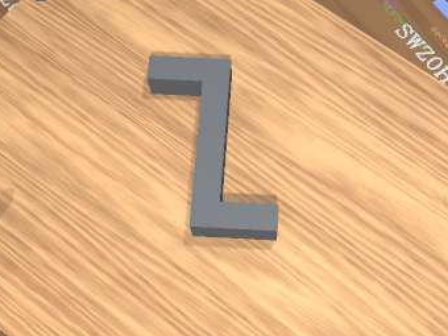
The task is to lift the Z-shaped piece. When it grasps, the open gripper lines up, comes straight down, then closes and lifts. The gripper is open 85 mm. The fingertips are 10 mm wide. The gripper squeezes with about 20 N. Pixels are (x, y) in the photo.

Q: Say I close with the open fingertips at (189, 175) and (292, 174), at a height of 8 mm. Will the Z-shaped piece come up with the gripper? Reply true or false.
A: true
